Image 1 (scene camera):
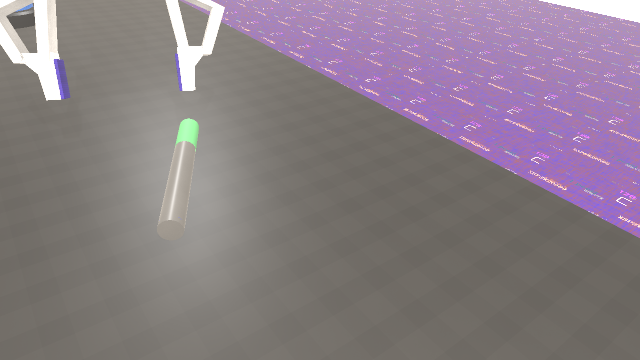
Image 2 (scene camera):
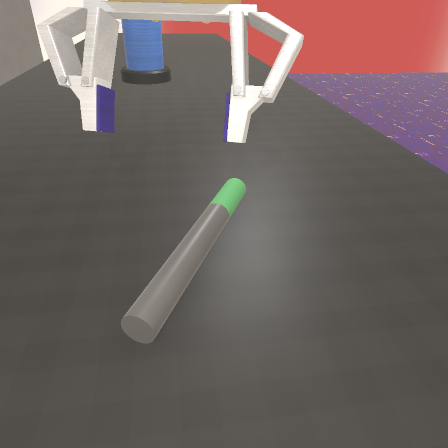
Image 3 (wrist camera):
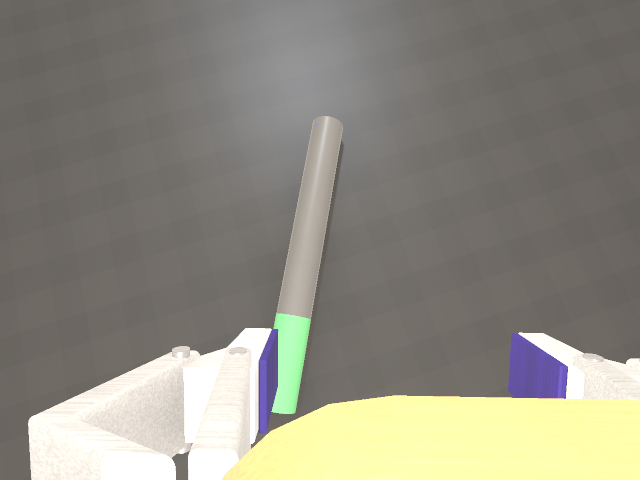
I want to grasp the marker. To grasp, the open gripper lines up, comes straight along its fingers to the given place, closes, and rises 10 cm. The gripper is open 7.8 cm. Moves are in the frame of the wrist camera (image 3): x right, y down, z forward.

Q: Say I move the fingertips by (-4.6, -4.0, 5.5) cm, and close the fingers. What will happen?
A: It's held firmly, and lifts cleanly.

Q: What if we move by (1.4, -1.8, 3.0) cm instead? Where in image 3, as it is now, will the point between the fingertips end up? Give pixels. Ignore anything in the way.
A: (411, 293)

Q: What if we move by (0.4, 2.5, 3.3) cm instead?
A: (388, 394)

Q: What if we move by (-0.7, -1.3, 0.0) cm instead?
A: (373, 322)

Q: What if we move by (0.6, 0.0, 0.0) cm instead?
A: (410, 359)

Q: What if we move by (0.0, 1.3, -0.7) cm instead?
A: (397, 405)

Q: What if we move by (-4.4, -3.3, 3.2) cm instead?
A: (275, 257)

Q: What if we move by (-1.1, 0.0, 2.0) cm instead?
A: (356, 343)

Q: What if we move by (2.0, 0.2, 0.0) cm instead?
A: (453, 364)
